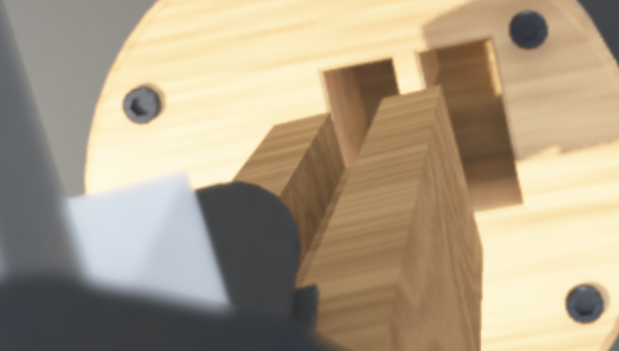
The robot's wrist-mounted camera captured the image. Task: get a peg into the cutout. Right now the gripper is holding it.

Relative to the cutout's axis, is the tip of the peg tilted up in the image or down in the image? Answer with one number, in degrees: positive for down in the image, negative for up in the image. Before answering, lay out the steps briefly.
Tip at [378, 187]
50 mm back along its center line: [333, 322]
If it were straight, that would be at [330, 312]
The difference has a component of 10.2 px down in the image
At about 9.46 px/mm, that's 10.2 / 9.46 = 1.1 mm
Its tail end leans asin(1.1 / 50) = 1° that way, so its tip points up in the image
Final answer: -1
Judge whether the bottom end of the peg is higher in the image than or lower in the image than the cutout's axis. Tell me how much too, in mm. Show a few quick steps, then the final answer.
Tip at [378, 187], cutout at [422, 138]
Gap along the axis ≈ 27.4 mm
Pushed straight in, it lands at [394, 144]
Its miss has a component of 7.0 px down in the image
Scale that way ≈ 6.02 px/mm
Offset = 7.0 / 6.02 = 1.2 mm
Final answer: Lower, 1.2 mm
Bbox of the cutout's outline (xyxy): [325, 42, 520, 230]
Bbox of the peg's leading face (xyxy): [278, 85, 479, 285]
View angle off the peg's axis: 17 degrees
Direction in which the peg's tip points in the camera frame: [0.11, -0.13, 0.98]
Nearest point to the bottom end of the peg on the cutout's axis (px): [410, 180]
